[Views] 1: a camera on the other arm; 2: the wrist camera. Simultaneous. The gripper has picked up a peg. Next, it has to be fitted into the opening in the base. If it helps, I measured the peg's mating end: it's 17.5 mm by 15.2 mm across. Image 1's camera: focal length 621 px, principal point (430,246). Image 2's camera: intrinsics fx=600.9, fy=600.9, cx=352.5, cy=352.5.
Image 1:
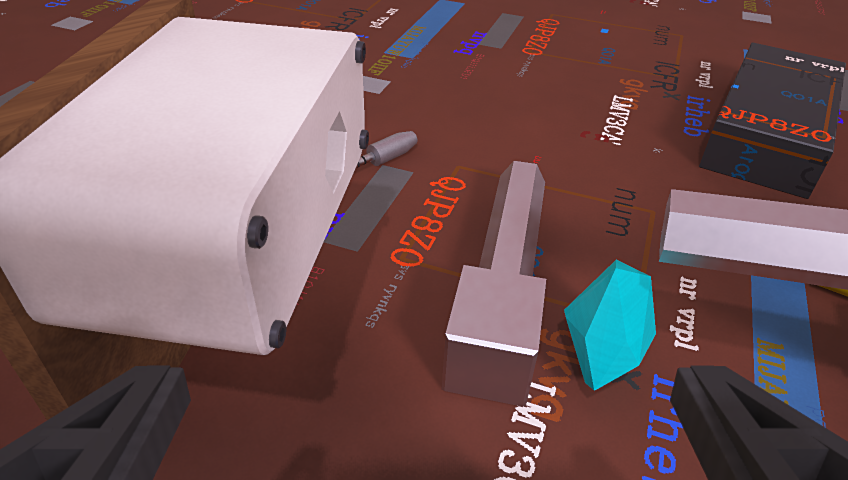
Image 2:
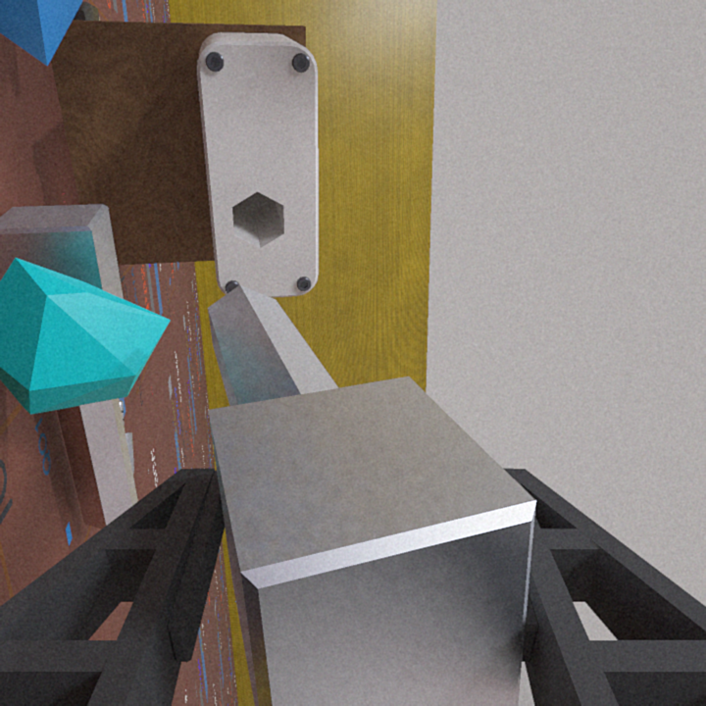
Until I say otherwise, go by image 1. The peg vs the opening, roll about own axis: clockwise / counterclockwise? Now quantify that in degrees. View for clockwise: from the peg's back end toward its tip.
counterclockwise, 1°
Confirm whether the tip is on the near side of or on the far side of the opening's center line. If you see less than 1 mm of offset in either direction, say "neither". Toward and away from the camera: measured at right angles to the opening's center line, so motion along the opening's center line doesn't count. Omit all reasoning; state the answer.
far side
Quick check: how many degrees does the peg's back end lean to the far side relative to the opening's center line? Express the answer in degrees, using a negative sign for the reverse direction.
-11
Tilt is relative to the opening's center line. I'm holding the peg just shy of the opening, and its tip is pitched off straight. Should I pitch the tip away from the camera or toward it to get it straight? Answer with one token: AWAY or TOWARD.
TOWARD
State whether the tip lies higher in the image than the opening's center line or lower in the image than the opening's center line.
lower
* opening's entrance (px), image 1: (336,153)
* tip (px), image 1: (664,225)
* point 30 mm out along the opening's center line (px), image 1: (459,166)
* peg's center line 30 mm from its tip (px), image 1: (806,244)
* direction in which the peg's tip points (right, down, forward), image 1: [-0.95, -0.15, 0.28]
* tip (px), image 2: (244,322)
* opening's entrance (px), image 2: (258,220)
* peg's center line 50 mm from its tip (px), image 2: (289,418)
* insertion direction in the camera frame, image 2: [-0.20, -0.50, 0.84]
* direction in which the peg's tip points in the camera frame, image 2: [-0.30, -0.34, 0.89]
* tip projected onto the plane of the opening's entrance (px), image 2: (233,213)
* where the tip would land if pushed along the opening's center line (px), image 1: (336,187)
